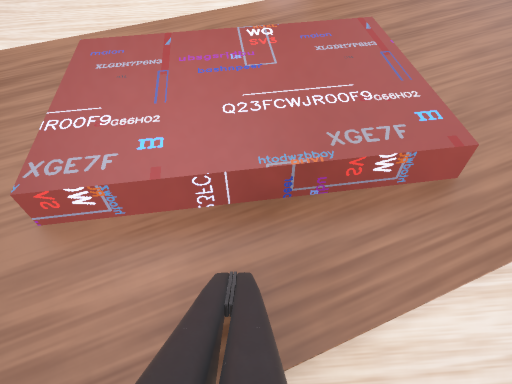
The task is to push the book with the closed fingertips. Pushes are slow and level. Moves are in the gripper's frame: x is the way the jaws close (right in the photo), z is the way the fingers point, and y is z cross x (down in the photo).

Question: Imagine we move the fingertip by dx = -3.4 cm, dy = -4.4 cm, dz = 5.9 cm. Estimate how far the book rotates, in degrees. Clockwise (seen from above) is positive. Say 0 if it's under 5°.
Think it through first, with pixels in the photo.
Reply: The push goes from (233, 276) to (171, 144).
In the photo, it goes mostly up.
The center of mass is at (241, 98). Projected to the push's height, it's at (241, 106).
The push's line passes left of the center of mass.
Pushing up, left of the center of mass, turns it clockwise.
Answer: 17

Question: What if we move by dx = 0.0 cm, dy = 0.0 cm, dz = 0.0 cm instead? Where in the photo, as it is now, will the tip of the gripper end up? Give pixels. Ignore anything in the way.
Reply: (233, 276)

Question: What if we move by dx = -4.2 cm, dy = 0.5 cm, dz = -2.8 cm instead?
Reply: (81, 341)
